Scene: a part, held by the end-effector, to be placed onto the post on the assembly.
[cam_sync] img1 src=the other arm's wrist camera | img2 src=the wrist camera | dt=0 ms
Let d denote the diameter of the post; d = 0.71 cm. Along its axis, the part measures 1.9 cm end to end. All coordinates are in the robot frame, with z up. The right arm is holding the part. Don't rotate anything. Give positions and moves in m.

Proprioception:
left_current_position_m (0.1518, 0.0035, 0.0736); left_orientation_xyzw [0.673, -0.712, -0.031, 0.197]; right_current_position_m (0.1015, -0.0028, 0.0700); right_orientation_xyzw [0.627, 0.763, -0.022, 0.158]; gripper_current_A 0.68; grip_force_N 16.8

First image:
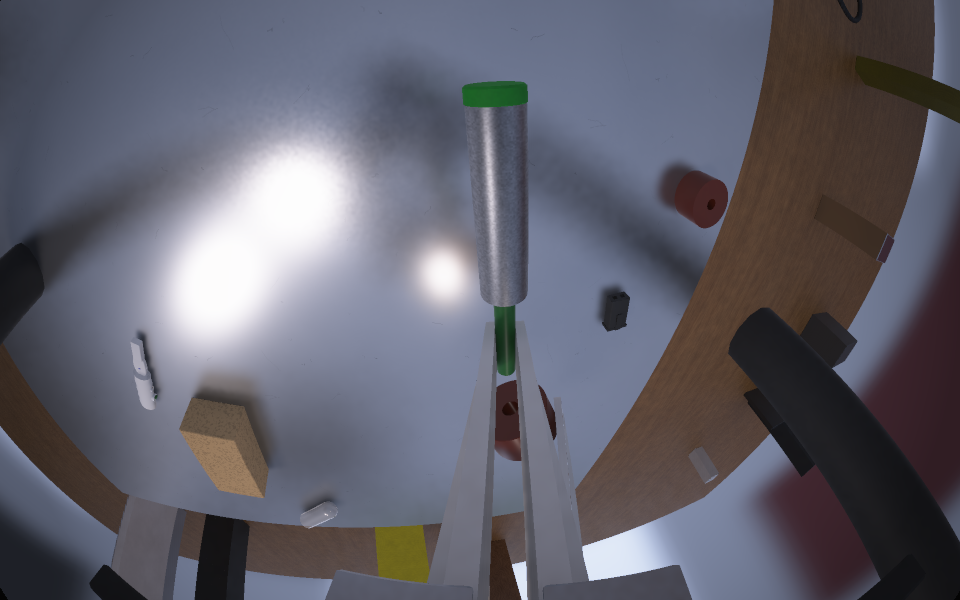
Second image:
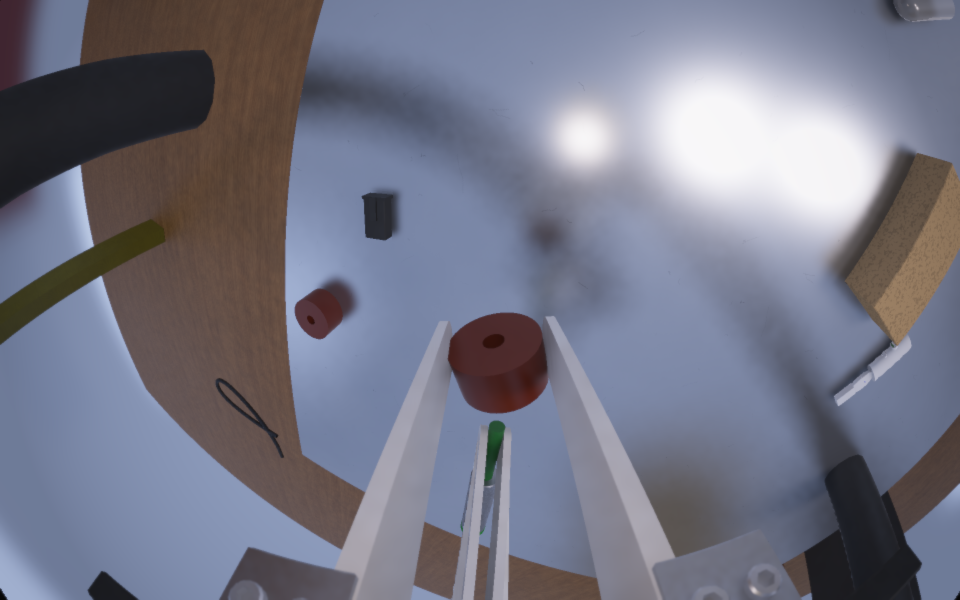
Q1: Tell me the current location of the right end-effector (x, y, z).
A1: (0.1015, -0.0028, 0.0700)
